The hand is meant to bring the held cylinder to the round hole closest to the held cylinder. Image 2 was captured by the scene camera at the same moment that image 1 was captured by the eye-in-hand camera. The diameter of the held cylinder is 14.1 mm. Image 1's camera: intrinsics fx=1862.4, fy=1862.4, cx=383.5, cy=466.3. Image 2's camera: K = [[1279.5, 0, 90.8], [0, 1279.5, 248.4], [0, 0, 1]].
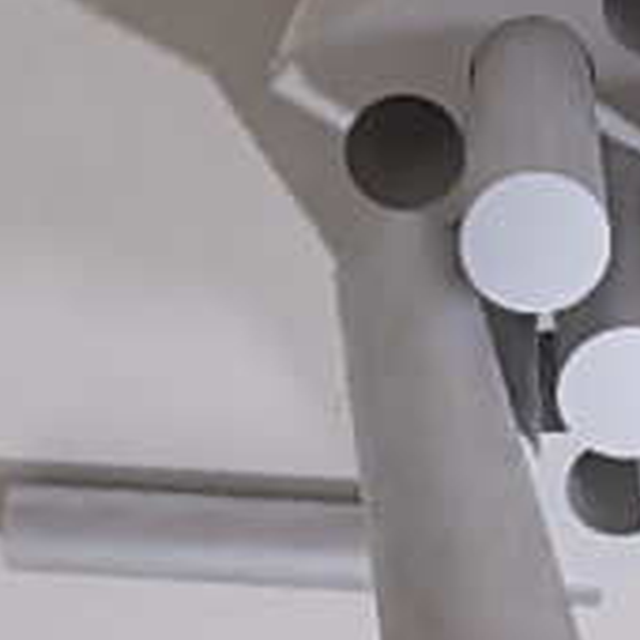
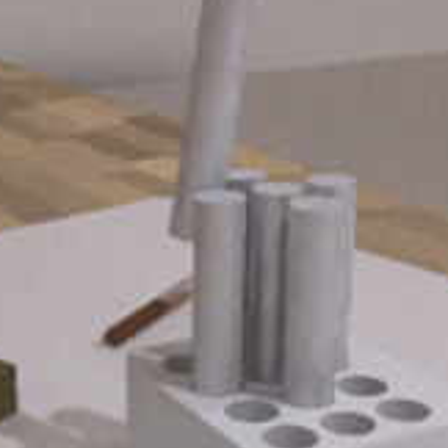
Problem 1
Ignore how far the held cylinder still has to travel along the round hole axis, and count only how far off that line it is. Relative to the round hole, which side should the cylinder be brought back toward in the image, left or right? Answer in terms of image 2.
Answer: Left

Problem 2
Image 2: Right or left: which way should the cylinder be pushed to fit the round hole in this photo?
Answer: It should be pushed to the left.

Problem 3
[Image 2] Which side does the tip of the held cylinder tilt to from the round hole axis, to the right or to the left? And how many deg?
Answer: 8 degrees left

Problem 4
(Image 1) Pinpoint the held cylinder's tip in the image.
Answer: [401, 275]

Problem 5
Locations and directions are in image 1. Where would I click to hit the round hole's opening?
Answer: [404, 153]

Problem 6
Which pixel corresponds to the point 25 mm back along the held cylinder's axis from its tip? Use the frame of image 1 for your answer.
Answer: [423, 378]

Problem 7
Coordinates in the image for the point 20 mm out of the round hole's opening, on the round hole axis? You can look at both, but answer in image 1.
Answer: [395, 209]

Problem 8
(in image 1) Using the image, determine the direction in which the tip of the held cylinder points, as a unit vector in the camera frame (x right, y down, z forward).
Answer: [-0.07, -0.47, 0.88]

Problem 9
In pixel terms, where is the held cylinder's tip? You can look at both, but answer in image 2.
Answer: [192, 235]

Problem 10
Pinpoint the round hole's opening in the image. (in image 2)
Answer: [184, 364]

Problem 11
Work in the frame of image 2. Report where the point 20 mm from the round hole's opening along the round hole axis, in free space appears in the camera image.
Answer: [185, 300]

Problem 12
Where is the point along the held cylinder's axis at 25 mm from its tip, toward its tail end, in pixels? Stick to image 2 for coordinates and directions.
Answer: [205, 150]

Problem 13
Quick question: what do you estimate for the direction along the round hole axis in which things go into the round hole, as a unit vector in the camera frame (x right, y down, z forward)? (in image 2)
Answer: [0.01, 0.95, 0.30]

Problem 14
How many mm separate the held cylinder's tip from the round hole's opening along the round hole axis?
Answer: 39.9 mm

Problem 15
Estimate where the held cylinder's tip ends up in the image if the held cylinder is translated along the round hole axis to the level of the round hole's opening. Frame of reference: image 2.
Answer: [191, 365]

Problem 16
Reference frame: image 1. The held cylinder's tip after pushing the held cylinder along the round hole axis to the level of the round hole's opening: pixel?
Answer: [419, 153]

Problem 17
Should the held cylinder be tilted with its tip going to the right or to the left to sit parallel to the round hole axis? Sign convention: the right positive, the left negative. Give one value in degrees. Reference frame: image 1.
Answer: +8

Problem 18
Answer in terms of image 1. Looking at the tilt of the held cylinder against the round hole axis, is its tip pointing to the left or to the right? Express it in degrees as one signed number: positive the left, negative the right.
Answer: +8
